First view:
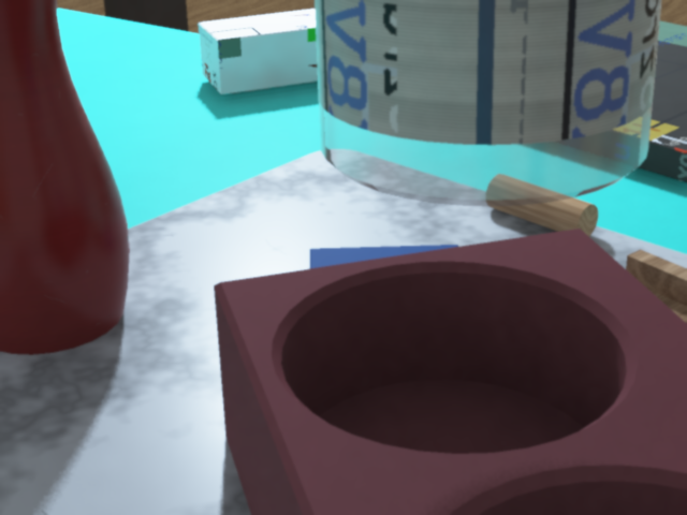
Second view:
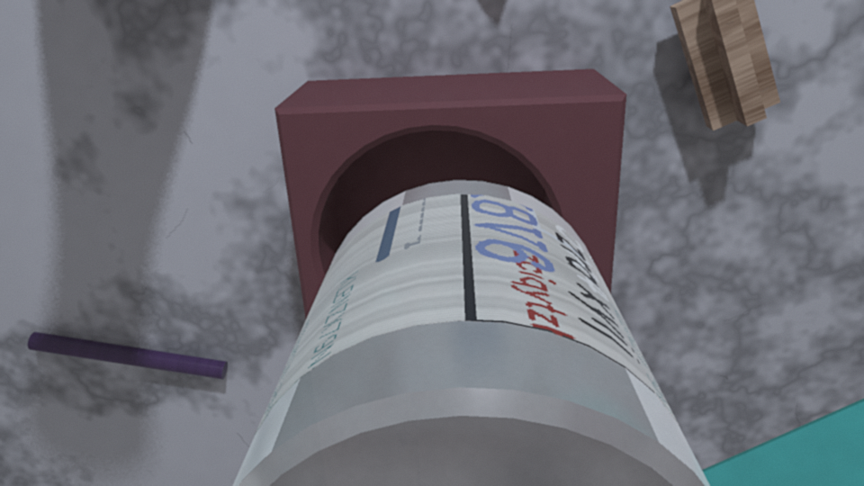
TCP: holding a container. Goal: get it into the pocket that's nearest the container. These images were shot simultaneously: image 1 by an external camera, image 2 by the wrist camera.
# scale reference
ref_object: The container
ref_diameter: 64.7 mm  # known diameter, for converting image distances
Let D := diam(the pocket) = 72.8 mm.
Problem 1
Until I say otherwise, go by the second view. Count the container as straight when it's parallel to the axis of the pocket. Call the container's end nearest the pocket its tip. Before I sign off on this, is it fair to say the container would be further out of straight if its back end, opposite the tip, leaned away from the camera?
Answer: No
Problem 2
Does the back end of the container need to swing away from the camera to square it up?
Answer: Yes
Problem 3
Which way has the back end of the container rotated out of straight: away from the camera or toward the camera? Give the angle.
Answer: Toward the camera, 2°
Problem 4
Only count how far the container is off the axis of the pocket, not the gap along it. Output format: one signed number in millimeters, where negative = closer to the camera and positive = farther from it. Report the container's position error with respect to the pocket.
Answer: -4.3
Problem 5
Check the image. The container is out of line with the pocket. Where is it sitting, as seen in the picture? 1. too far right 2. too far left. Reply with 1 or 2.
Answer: 1
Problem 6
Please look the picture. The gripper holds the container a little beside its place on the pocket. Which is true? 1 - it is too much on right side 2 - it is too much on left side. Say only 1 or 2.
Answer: 1
